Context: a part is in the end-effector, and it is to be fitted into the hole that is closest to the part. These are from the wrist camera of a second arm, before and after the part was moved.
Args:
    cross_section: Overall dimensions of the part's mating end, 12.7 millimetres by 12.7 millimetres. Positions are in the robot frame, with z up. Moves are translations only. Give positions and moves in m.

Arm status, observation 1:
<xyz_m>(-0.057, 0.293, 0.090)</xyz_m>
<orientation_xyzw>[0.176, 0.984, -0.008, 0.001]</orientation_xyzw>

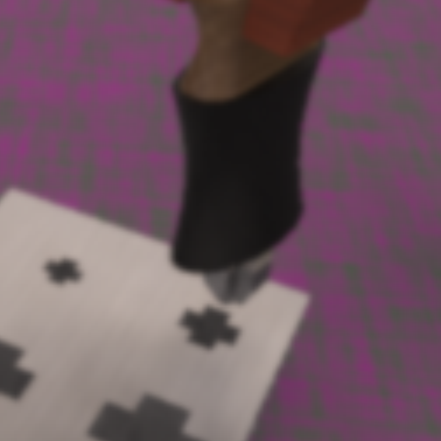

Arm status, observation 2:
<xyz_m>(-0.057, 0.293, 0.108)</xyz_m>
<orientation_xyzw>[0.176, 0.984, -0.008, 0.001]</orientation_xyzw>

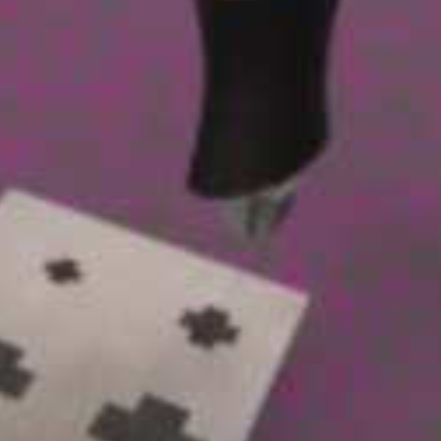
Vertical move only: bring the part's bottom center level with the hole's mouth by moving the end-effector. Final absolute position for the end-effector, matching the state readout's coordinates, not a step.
(-0.057, 0.293, 0.078)
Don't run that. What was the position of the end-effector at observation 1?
(-0.057, 0.293, 0.090)
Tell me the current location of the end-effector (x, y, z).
(-0.057, 0.293, 0.108)
